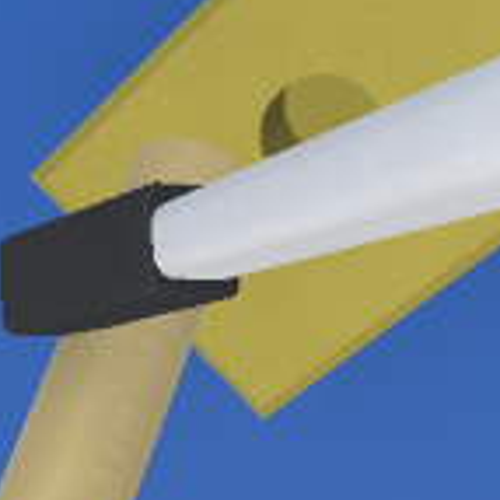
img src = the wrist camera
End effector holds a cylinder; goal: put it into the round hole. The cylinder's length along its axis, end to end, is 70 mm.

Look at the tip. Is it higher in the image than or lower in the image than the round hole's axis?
lower
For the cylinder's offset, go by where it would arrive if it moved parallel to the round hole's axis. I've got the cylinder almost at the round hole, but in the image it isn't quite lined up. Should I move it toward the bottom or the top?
top
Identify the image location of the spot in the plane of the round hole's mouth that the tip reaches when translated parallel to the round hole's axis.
(215, 146)
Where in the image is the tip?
(189, 177)
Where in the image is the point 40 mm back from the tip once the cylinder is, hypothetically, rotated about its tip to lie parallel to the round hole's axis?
(83, 299)
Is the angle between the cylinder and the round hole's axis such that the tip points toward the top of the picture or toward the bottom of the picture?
up
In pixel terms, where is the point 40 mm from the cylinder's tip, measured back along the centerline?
(72, 477)
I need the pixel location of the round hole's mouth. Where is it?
(320, 133)
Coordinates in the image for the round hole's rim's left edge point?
(260, 125)
